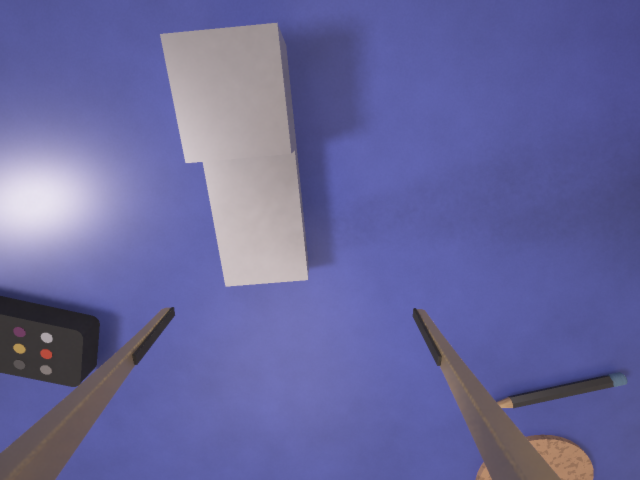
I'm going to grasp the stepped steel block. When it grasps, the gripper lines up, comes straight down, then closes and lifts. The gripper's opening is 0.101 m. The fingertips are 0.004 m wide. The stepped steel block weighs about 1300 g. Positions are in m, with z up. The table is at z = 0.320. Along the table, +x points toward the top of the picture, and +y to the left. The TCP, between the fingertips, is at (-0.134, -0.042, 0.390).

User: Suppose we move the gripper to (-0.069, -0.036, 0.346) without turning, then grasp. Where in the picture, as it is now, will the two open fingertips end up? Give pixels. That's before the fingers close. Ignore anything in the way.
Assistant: (181, 148) and (387, 150)

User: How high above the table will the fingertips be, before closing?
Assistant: 0.026 m

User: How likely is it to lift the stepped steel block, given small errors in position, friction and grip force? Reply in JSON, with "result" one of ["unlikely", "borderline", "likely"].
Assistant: {"result": "likely"}

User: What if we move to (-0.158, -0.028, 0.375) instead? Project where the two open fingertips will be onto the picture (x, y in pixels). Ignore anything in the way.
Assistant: (165, 340) and (372, 341)

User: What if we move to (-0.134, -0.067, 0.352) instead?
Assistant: (249, 274) and (439, 275)

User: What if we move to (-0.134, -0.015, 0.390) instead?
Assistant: (110, 311) and (348, 312)

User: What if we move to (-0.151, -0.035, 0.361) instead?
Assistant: (187, 312) and (381, 313)
